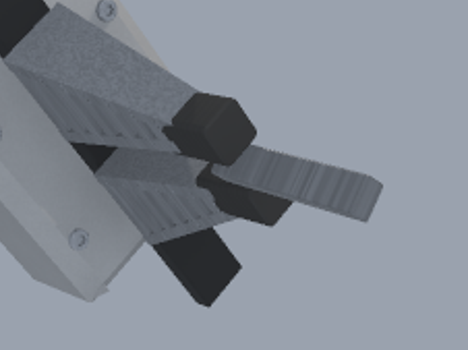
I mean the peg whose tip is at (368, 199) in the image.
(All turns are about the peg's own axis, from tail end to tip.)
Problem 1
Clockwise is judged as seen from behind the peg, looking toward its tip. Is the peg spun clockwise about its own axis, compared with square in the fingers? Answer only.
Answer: yes
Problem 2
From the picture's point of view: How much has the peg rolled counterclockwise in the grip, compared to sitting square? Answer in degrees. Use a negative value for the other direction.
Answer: 20.5
